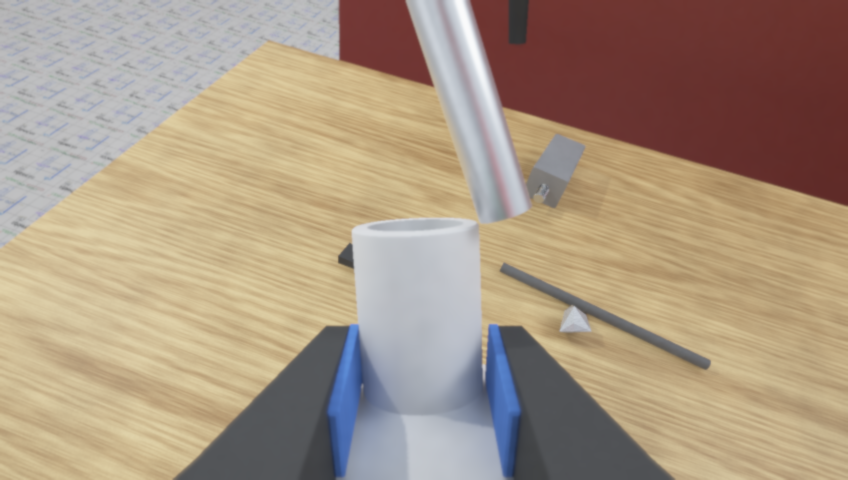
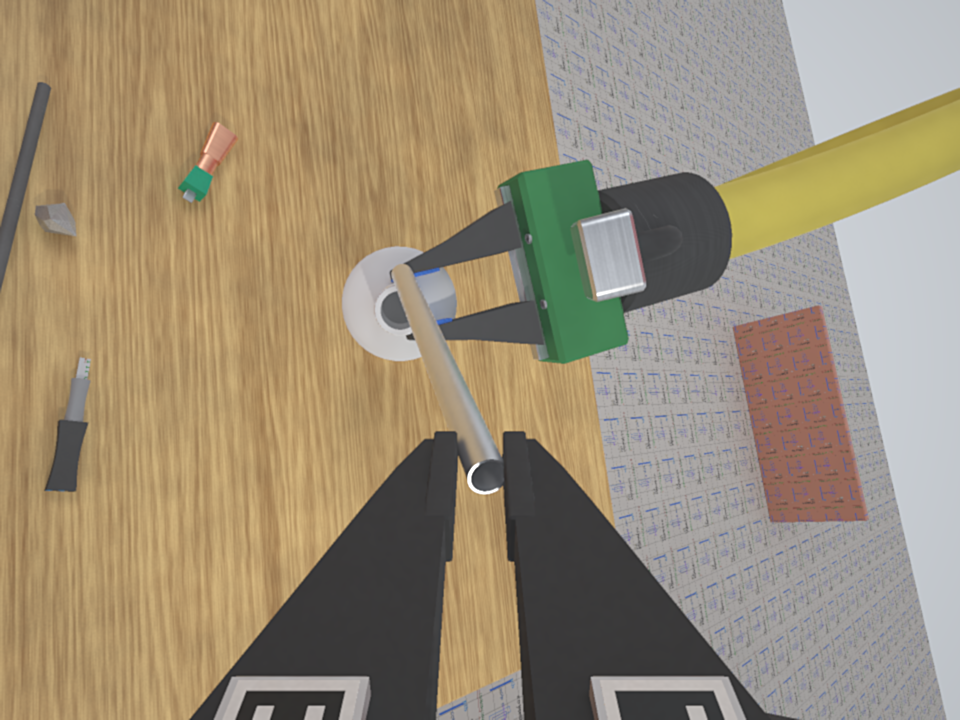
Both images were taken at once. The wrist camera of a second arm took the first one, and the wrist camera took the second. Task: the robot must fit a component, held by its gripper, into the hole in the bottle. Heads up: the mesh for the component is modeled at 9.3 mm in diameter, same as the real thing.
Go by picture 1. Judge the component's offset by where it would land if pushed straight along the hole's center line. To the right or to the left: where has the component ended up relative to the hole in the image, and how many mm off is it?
To the right, 16.0 mm
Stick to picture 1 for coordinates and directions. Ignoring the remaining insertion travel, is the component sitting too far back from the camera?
No.
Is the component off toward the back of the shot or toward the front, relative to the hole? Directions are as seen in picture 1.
Toward the front
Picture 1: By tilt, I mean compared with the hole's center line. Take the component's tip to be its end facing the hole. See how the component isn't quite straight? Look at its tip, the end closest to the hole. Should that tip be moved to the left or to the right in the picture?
Left
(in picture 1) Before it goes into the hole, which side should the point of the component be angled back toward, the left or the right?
It should be angled back toward the left.
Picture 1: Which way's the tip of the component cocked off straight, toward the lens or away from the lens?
Away
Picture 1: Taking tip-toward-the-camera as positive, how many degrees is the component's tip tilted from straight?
-4 degrees
